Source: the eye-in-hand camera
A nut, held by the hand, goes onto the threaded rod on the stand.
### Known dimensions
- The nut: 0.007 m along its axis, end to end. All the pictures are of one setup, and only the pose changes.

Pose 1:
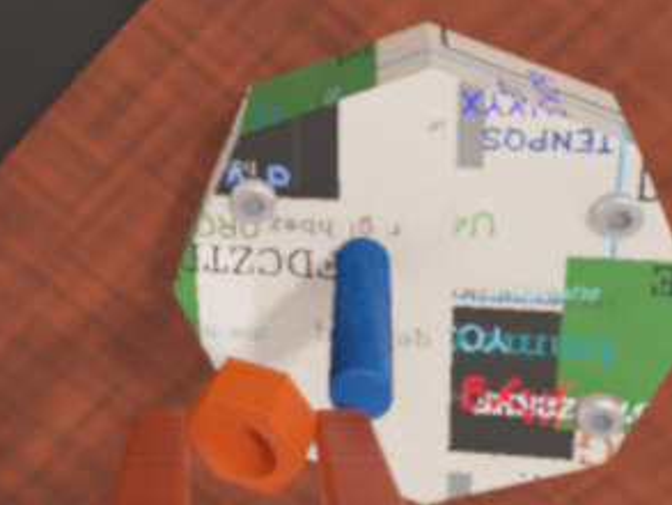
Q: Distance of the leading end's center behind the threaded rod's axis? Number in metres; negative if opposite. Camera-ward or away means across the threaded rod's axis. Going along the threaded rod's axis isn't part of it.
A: 0.0007
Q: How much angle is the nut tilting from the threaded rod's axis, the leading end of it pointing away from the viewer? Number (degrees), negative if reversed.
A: -9.4
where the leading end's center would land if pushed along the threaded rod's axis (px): (264, 388)
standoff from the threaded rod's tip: 0.0021 m

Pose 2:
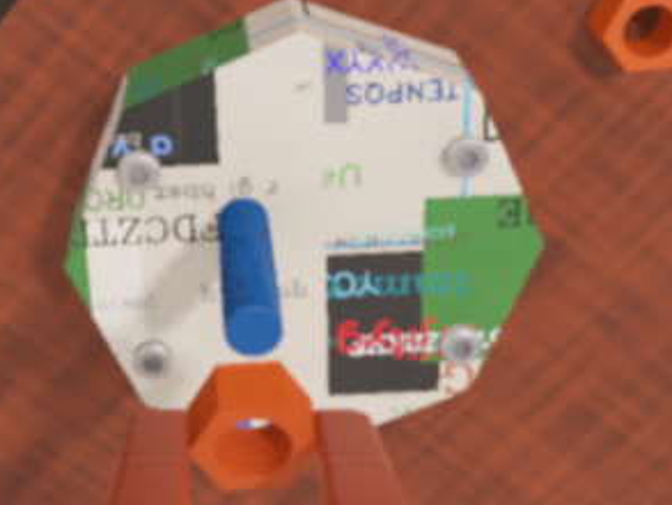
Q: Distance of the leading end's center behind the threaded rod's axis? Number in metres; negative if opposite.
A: 0.0011
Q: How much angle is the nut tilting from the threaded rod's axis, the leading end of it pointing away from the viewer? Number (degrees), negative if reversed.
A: -7.1
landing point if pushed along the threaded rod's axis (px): (244, 341)
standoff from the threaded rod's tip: 0.0108 m

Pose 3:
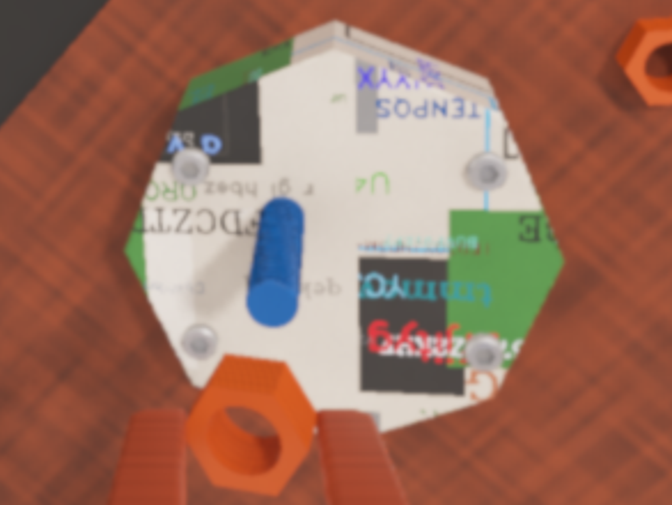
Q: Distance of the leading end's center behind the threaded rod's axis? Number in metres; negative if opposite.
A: -0.0046
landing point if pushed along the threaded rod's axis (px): (273, 277)
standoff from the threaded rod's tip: 0.0280 m

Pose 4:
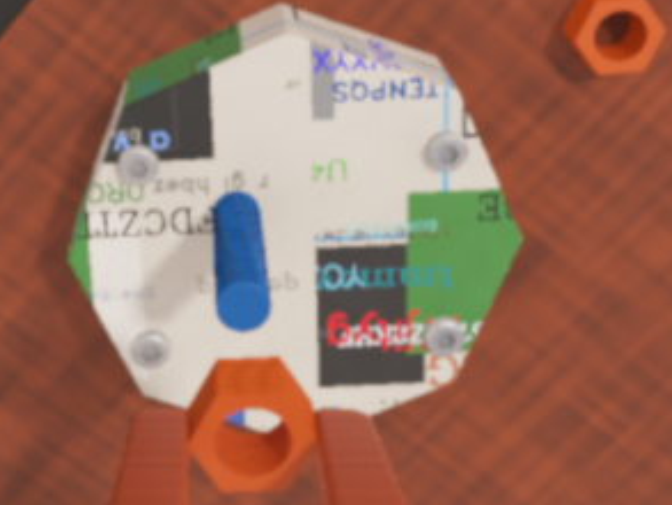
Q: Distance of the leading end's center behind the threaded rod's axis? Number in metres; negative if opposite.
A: 0.0000
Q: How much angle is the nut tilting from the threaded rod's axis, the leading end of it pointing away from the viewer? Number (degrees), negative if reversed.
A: 0.0
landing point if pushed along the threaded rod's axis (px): (243, 308)
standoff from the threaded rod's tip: 0.0193 m

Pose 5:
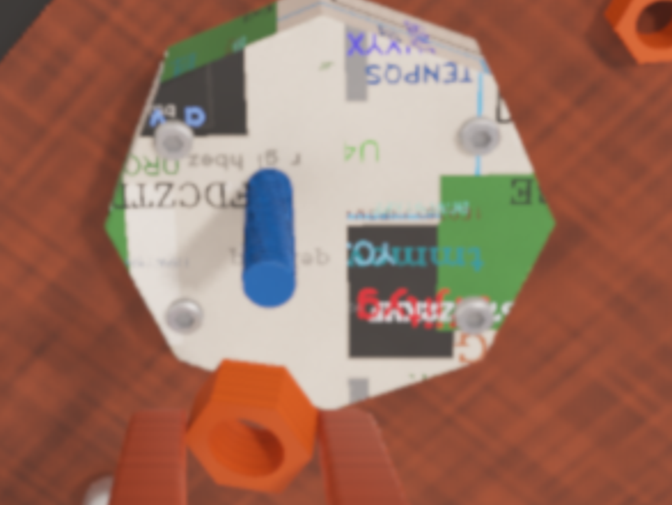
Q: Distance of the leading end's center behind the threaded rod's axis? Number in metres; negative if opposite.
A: -0.0007
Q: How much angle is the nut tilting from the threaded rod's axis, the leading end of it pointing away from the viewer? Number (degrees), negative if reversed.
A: -6.9
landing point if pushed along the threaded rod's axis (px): (259, 281)
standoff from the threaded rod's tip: 0.0237 m

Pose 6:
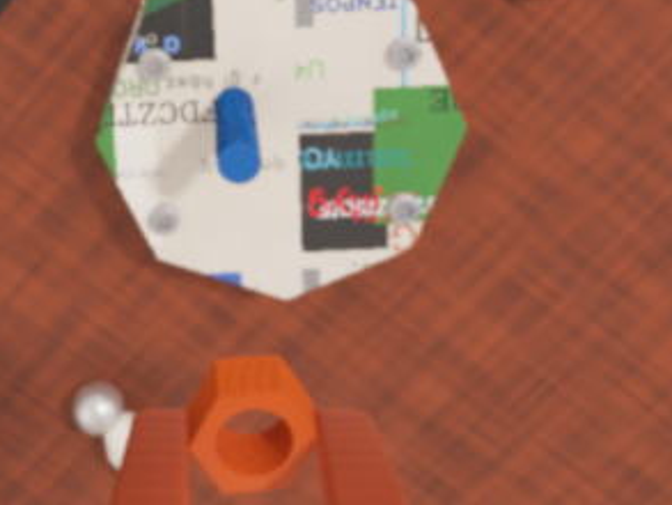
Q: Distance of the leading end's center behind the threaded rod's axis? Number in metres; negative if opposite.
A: 0.0016
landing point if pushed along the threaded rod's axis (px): (233, 173)
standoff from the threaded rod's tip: 0.0598 m

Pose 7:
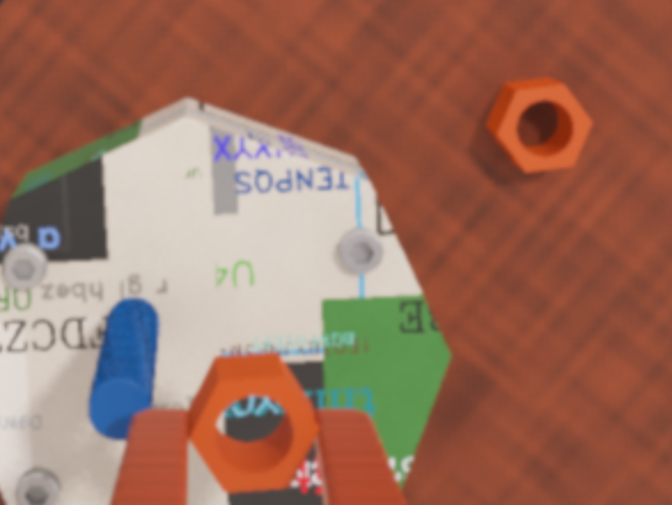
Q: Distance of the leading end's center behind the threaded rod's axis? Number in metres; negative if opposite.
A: -0.0020
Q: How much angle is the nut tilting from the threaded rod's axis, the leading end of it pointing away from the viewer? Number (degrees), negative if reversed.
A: 0.2
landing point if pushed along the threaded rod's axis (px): (247, 398)
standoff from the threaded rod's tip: 0.0019 m

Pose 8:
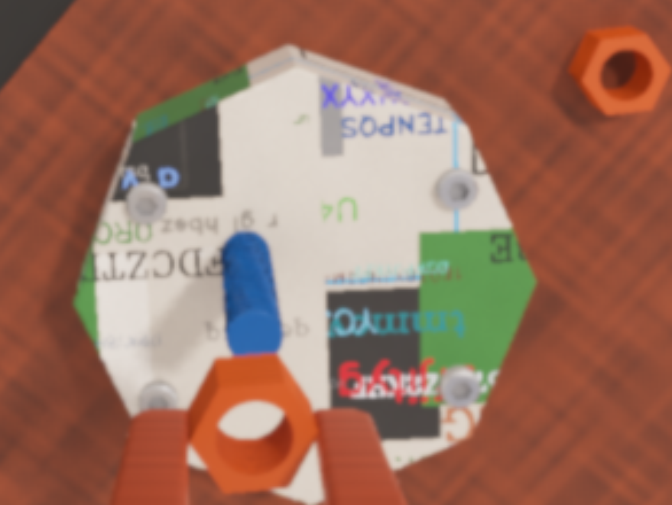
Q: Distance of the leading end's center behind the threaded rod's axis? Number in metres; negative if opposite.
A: -0.0003
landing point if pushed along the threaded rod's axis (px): (242, 336)
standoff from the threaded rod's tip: 0.0160 m
